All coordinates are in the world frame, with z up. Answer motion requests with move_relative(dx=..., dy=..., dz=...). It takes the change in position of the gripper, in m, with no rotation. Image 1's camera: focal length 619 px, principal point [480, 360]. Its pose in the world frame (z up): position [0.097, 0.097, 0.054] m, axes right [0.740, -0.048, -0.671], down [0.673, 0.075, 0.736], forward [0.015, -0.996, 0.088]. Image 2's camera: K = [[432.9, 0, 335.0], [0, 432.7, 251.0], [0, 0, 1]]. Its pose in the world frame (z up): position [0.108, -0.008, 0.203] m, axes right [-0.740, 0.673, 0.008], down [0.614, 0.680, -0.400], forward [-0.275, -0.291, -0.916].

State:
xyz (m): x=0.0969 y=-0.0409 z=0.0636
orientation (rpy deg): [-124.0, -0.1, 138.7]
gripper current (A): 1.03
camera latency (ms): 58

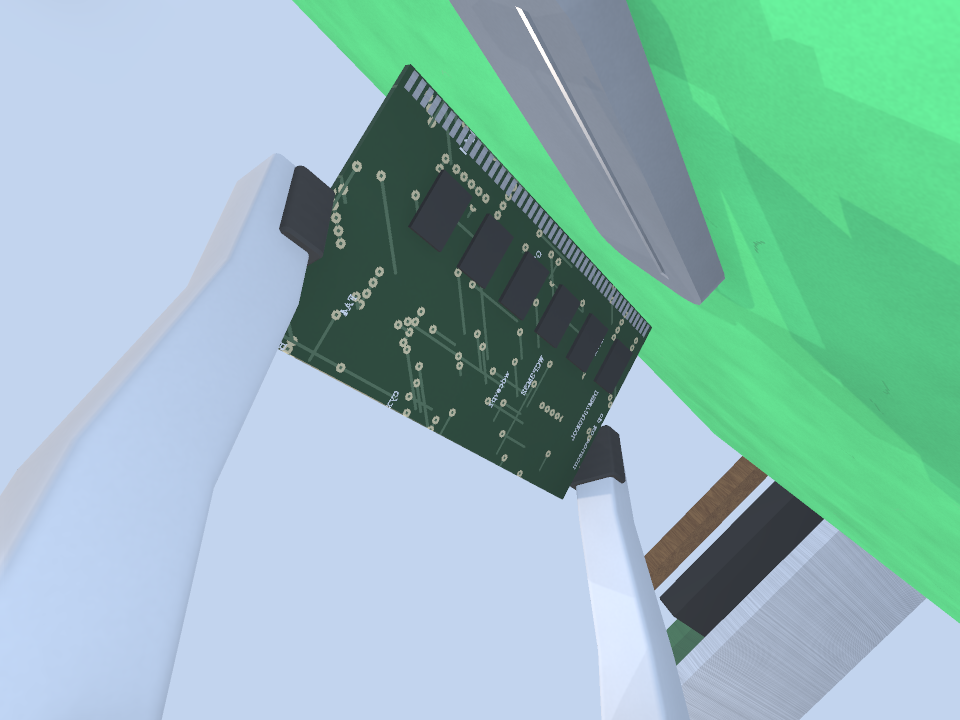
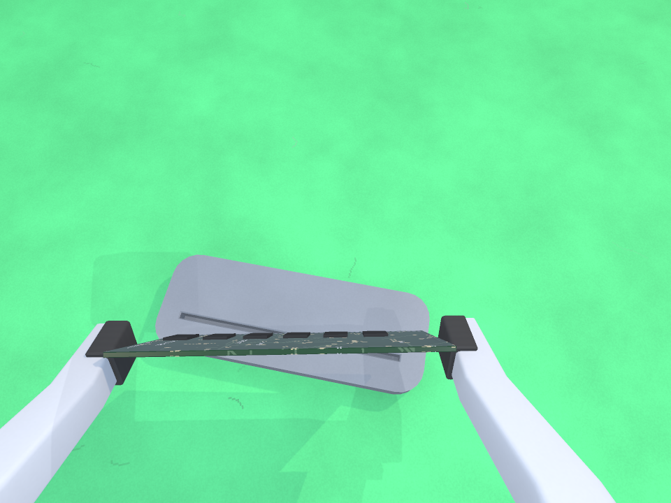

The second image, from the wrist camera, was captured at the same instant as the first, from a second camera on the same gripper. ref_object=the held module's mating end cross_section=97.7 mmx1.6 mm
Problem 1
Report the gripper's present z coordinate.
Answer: 0.0636

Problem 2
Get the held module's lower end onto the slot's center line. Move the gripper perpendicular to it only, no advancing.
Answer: move_relative(dx=0.0023, dy=-0.0065, dz=0.0000)
